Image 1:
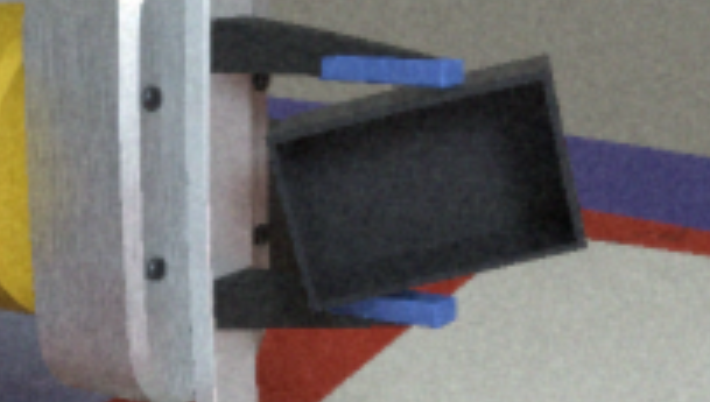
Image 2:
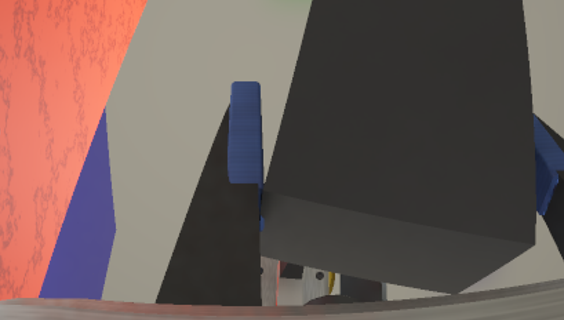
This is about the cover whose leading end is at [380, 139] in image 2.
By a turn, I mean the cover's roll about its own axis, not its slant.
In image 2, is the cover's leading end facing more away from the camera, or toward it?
Away
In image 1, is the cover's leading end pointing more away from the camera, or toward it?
Toward
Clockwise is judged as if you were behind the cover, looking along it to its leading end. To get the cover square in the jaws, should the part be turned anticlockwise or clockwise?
Anticlockwise
